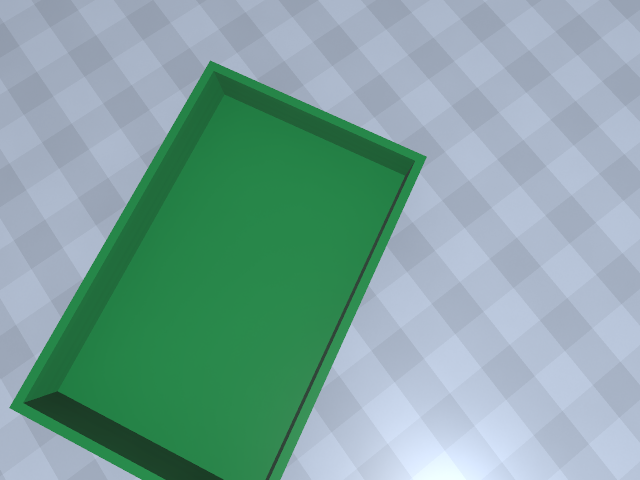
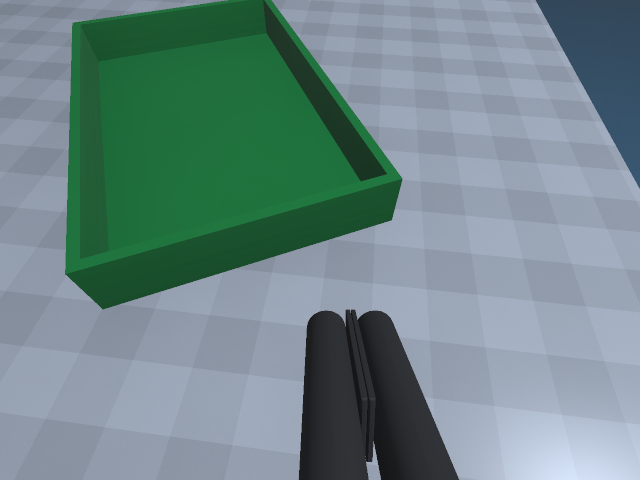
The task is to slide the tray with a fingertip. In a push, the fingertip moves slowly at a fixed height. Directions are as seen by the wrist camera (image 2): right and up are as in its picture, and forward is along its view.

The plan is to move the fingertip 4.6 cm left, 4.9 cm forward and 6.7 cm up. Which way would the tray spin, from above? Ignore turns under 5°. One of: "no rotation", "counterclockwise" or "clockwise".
no rotation

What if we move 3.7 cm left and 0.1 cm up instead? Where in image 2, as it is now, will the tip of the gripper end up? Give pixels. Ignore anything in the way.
(225, 328)

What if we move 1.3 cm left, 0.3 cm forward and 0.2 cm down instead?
(307, 336)

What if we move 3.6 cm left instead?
(230, 332)
